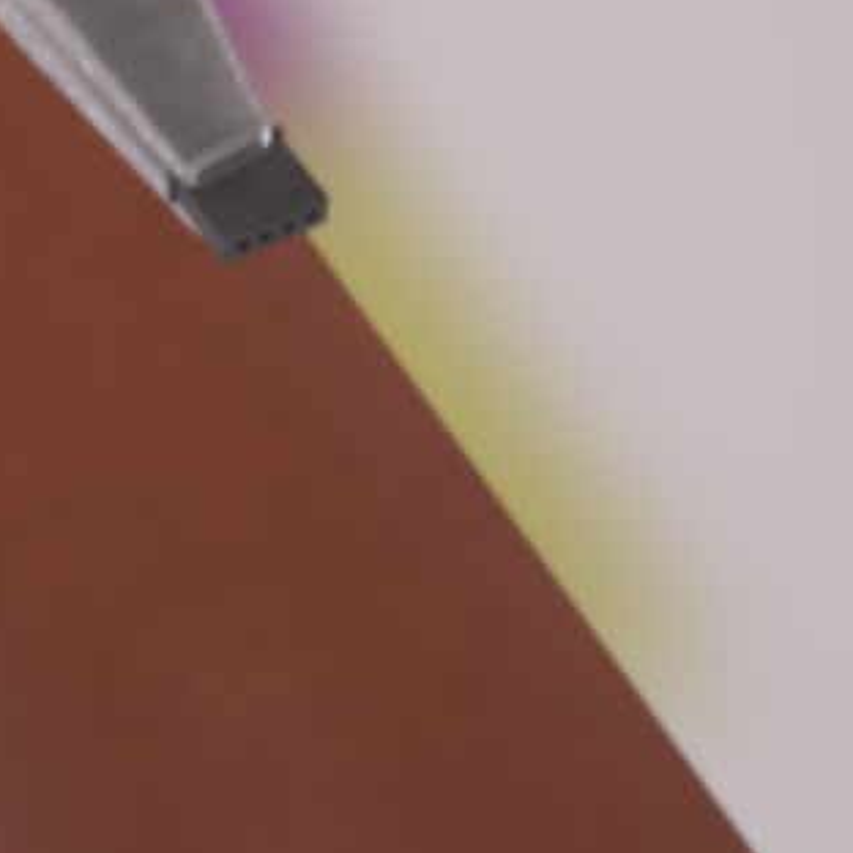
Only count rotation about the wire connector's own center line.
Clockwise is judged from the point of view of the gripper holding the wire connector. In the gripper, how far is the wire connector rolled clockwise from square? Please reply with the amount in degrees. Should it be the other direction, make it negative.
-13
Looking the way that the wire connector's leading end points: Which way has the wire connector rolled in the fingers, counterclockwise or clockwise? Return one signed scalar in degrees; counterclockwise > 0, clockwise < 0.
+13
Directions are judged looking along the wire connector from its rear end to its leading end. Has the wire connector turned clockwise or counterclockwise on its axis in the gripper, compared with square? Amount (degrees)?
13° counterclockwise
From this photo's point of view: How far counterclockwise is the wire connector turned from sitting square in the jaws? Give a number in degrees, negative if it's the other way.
-13
